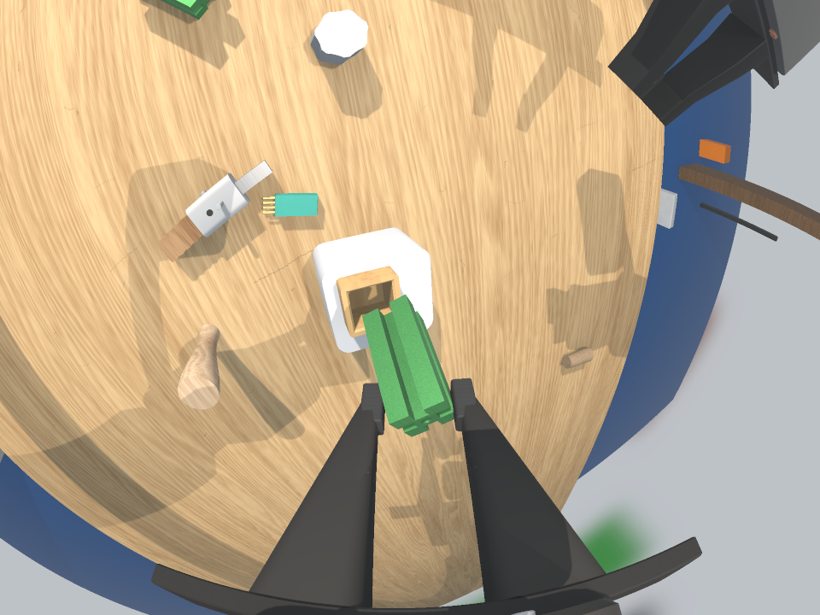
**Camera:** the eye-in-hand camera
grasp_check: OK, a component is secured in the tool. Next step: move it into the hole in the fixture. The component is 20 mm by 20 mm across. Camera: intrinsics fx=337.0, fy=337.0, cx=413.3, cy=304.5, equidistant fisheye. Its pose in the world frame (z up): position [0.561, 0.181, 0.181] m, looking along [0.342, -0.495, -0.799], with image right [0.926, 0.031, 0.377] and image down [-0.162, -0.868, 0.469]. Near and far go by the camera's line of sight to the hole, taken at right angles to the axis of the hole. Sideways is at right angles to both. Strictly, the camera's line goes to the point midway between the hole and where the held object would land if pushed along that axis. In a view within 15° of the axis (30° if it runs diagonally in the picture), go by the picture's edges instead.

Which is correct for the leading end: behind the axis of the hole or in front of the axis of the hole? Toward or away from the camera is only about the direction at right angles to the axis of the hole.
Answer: In front

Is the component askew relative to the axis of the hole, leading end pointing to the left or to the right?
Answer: Right

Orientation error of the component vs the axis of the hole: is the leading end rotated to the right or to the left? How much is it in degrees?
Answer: Right, 12°

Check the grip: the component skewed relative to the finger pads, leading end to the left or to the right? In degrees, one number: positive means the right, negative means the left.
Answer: -13

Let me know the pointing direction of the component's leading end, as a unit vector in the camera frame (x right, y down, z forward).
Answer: [-0.27, -0.72, 0.64]

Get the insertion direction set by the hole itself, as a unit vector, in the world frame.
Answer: [0.00, 0.00, -1.00]

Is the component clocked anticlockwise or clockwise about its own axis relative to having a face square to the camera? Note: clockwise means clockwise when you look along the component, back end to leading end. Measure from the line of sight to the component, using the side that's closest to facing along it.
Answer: Anticlockwise

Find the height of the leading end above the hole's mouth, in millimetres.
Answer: 17.6 mm

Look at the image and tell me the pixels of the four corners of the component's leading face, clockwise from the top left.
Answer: x=362, y=316, x=405, y=294, x=423, y=319, x=383, y=339

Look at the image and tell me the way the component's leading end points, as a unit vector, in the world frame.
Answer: [0.09, 0.30, -0.95]

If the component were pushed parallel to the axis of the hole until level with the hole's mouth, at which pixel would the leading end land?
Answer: x=381, y=299

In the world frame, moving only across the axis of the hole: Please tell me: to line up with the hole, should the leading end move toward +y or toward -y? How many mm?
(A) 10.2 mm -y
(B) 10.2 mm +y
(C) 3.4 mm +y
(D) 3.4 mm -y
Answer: D

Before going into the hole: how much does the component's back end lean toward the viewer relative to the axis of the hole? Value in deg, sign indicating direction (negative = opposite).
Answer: -13

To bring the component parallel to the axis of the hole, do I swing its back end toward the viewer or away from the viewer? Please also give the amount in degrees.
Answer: Toward, 13°

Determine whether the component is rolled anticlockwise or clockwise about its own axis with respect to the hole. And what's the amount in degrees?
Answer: Anticlockwise, 24°

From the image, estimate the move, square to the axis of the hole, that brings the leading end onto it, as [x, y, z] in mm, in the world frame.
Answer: [-3.9, -3.4, 0.0]

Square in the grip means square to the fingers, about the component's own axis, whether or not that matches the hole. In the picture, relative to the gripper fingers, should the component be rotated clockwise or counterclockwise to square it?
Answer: It should be rotated clockwise.

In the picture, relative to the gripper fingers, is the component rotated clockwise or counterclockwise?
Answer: It's rotated counterclockwise.

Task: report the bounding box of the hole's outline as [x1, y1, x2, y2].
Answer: [348, 281, 396, 330]

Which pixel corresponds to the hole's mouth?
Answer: x=373, y=306

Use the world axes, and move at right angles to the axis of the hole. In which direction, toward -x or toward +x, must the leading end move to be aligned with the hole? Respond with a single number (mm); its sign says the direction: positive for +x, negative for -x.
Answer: -3.9

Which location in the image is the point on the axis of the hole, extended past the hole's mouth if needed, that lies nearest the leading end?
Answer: x=385, y=326
